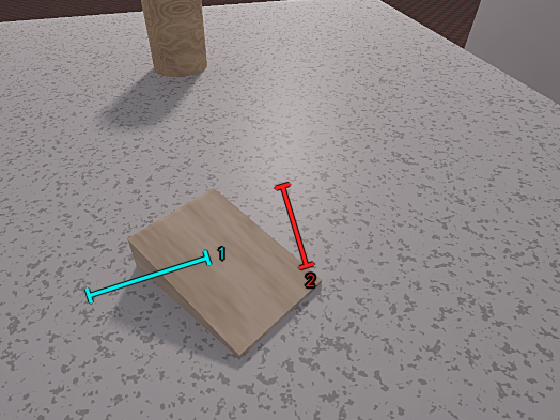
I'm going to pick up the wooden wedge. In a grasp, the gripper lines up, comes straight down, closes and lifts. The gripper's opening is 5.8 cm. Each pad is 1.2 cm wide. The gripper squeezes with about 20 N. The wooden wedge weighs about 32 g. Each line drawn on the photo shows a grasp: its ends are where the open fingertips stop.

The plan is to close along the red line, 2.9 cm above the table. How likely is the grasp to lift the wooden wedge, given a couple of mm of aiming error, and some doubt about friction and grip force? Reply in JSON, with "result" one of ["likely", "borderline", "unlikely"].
{"result": "unlikely"}
